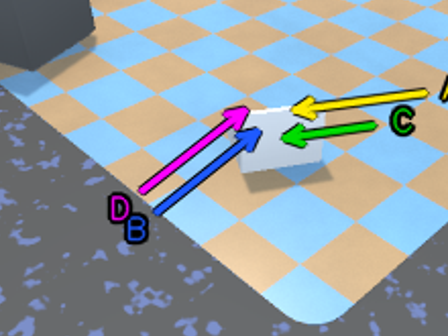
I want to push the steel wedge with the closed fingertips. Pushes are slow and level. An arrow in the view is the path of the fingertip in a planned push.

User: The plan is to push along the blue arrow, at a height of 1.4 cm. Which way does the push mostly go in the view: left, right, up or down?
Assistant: right

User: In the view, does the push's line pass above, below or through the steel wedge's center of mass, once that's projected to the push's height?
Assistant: Through it

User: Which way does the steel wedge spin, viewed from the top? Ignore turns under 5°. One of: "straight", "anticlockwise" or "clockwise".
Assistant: straight
